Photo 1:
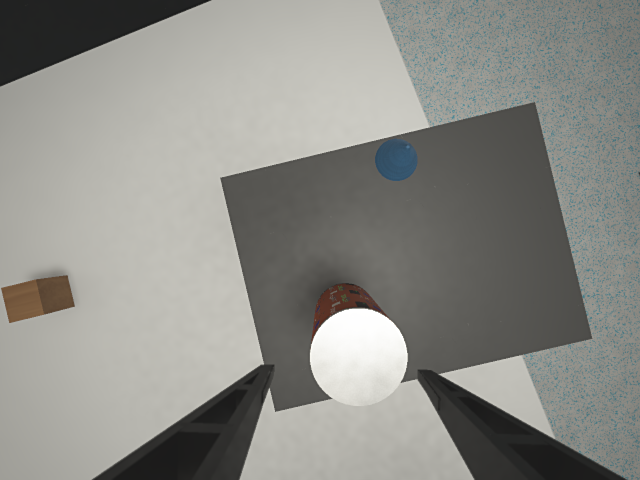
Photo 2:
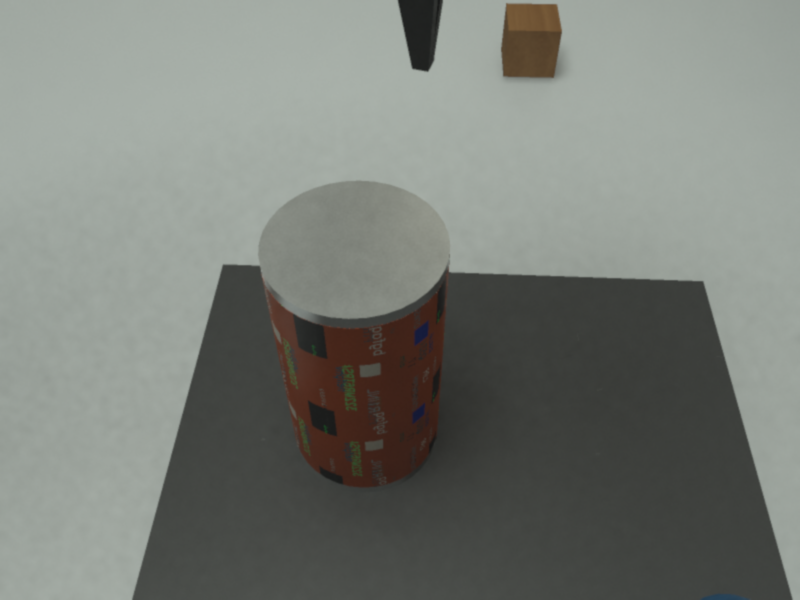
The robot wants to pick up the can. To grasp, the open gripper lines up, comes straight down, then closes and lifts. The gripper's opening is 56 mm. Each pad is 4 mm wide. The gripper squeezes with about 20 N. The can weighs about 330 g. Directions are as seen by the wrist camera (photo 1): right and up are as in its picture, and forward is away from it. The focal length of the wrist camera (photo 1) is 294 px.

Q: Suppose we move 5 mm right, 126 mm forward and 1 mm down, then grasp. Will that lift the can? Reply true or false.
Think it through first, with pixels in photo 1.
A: Open fingertips: (303, 303) and (372, 305)
Their height above the table: 81 mm
Way in: a finger hits the can at (382, 321).
Answer: false
